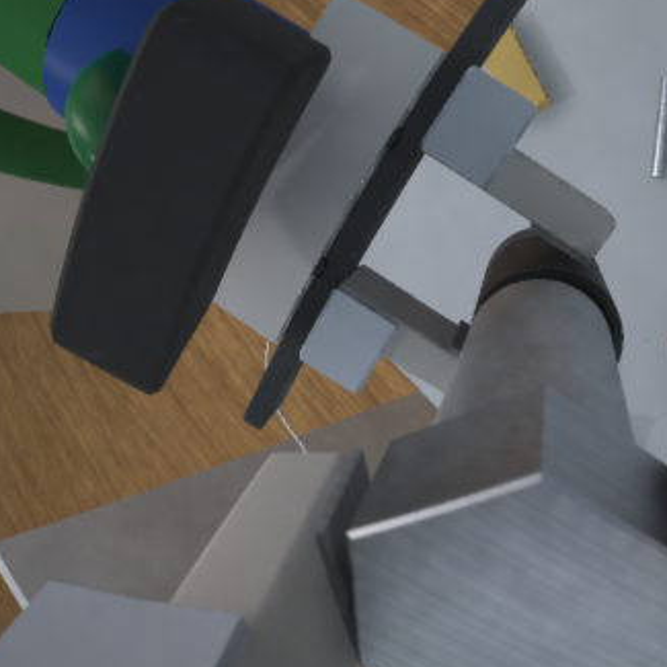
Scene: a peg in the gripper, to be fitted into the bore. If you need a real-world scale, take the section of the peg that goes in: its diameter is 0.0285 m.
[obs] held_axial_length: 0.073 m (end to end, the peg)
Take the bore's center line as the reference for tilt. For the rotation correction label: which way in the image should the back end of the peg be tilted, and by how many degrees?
Right, 2°
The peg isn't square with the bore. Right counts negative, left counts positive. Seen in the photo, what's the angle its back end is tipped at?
2°
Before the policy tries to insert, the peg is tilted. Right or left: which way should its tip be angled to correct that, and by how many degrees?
Left, 2 degrees
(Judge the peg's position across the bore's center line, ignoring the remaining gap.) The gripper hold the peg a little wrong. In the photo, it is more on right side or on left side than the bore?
Left side
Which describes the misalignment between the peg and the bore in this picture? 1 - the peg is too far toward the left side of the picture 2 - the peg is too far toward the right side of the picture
1
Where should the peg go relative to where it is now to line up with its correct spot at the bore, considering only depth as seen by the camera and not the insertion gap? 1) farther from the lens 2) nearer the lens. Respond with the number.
1
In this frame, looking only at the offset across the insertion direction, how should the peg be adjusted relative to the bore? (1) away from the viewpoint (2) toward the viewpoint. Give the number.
1
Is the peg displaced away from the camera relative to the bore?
No
